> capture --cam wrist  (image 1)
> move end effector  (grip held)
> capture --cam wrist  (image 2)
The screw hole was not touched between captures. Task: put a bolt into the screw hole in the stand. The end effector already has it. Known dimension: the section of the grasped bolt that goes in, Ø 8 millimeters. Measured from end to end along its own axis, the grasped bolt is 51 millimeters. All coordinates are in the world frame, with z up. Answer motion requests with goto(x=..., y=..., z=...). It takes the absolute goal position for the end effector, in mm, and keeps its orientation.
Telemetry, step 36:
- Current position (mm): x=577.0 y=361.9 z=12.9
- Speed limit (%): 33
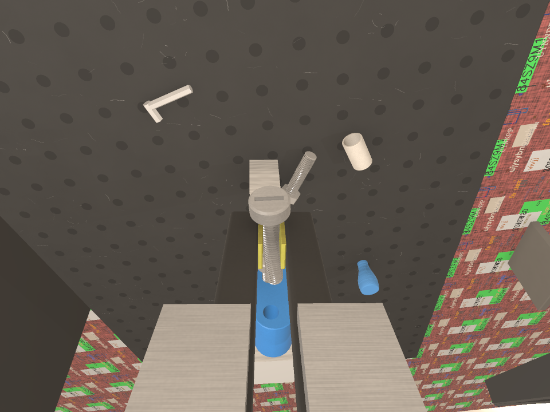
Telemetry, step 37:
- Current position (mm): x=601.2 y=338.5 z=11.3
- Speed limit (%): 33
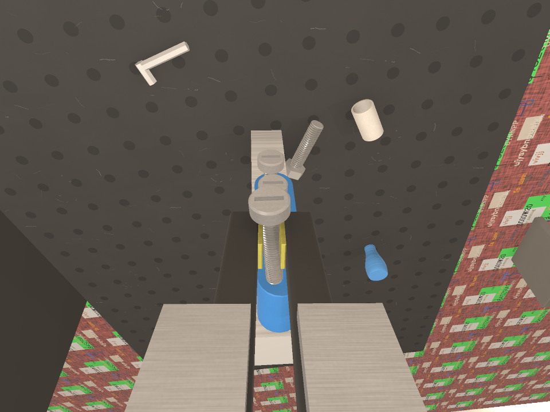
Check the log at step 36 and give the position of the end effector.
x=577.0 y=361.9 z=12.9
